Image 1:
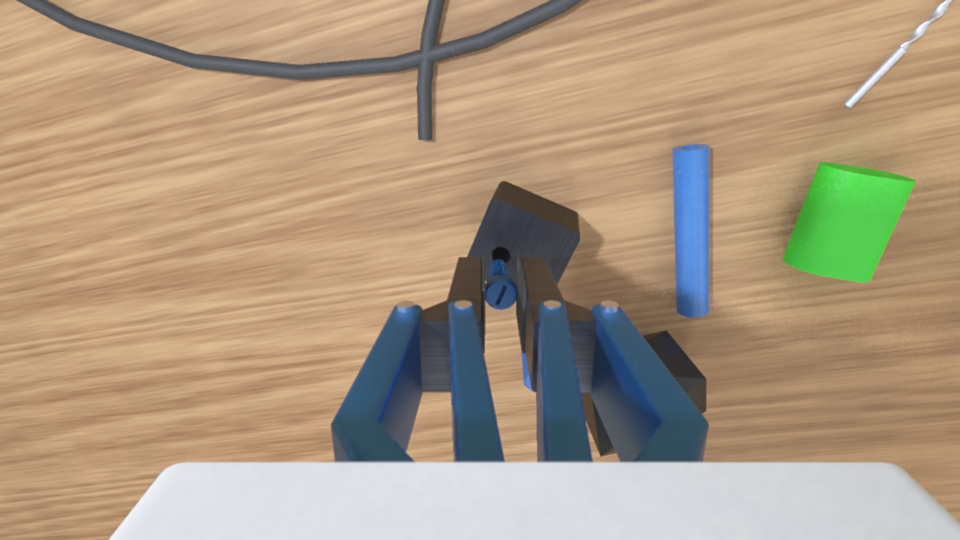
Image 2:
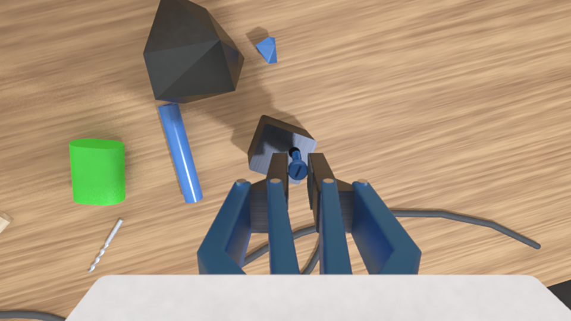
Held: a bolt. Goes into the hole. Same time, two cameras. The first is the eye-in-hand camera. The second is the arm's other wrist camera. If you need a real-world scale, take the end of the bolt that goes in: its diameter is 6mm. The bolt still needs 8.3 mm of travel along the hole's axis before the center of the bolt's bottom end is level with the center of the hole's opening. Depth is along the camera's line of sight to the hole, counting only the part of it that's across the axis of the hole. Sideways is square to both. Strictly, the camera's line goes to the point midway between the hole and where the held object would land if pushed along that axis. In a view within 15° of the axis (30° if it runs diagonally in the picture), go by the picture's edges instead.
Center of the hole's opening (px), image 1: [500, 256]
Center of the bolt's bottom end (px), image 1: [498, 266]
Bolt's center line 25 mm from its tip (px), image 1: [500, 290]
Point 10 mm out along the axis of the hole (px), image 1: [497, 265]
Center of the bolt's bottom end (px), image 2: [296, 154]
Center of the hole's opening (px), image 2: [294, 152]
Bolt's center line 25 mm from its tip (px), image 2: [297, 169]
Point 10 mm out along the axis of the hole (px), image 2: [296, 157]
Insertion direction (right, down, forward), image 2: [-0.14, -0.32, 0.94]
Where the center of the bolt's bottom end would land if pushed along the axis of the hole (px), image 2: [294, 151]
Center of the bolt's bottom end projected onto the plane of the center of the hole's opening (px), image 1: [500, 258]
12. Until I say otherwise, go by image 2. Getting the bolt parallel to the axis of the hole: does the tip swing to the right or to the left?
Left
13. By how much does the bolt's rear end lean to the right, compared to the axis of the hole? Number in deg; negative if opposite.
-8.0
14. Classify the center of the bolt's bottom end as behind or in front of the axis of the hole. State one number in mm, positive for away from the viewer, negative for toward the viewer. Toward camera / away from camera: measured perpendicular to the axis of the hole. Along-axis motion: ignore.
-0.9
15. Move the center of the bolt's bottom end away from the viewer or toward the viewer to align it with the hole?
Away
